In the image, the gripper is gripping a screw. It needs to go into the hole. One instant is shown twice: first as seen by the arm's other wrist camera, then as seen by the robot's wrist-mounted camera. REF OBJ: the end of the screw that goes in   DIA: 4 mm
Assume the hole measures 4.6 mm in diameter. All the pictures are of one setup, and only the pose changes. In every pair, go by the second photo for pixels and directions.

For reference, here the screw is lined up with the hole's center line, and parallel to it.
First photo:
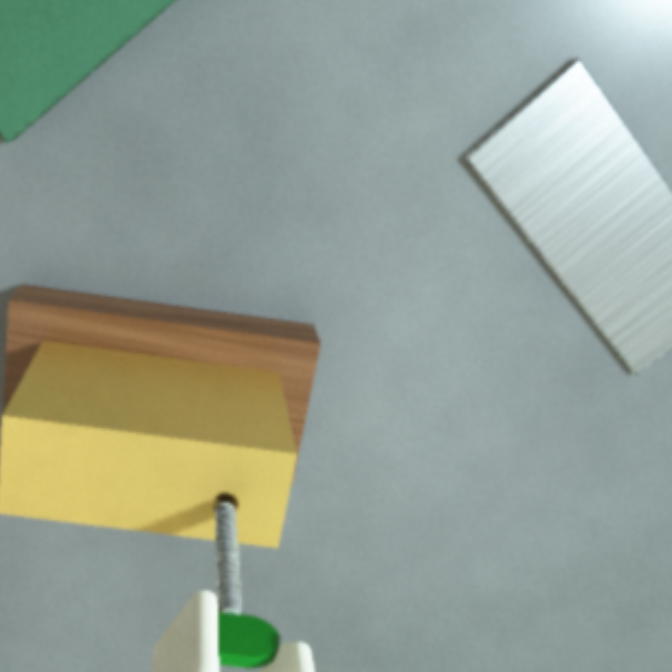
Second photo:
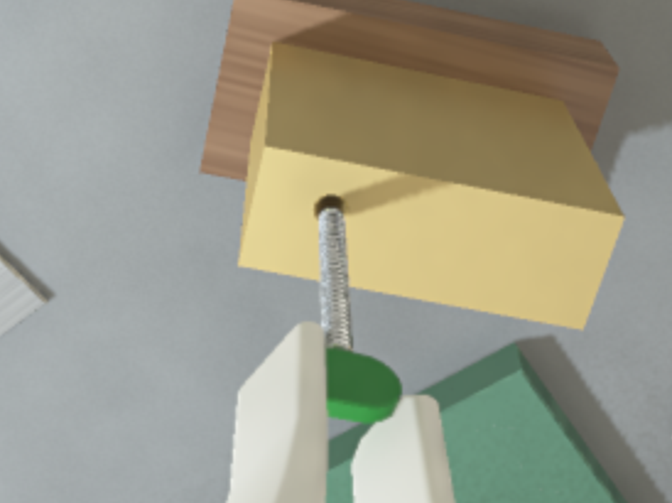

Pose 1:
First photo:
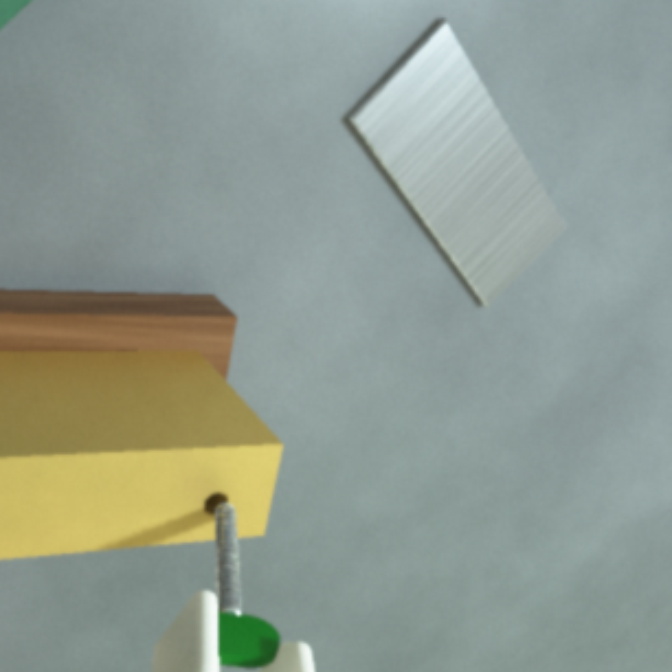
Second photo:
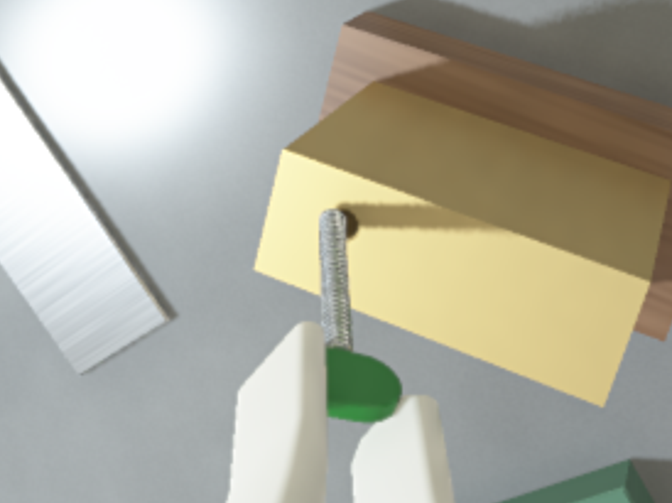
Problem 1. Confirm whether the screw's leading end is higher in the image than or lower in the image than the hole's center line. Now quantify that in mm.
1 mm higher

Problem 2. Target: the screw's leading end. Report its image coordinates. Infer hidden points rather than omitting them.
(331, 218)

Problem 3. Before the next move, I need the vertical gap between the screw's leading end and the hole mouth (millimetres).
1

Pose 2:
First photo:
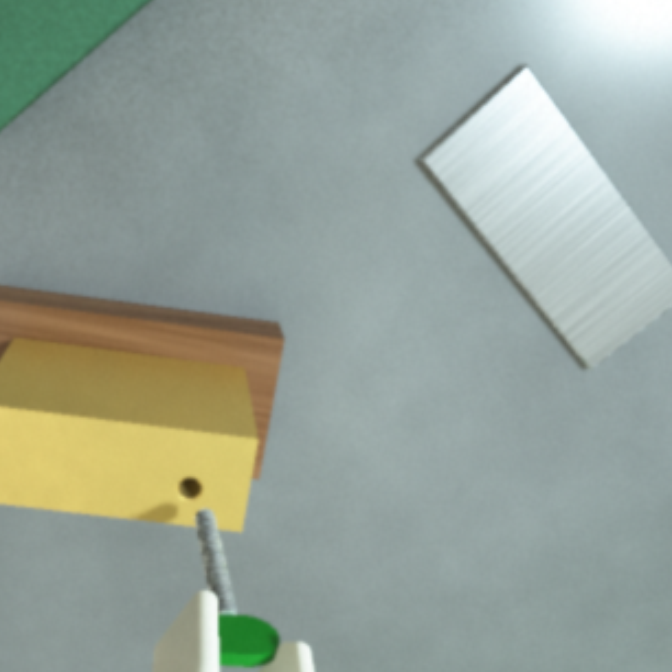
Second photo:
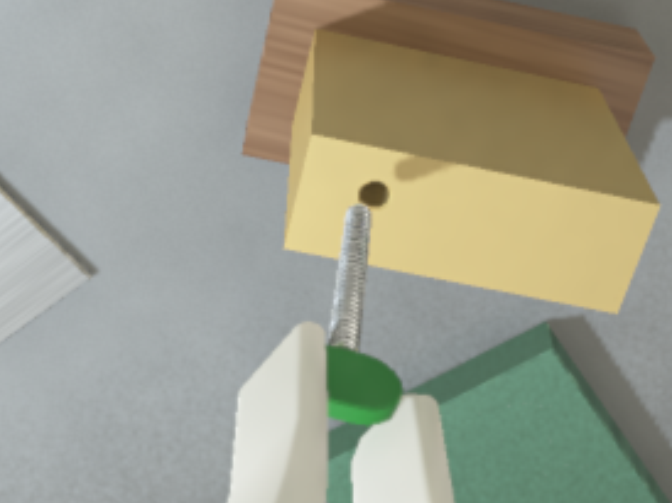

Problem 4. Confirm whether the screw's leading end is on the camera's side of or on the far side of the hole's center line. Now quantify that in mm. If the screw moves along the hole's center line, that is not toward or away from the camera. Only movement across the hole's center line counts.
2 mm to the camera's side

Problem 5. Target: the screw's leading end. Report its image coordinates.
(358, 214)

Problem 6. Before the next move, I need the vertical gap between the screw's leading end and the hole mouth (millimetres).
9
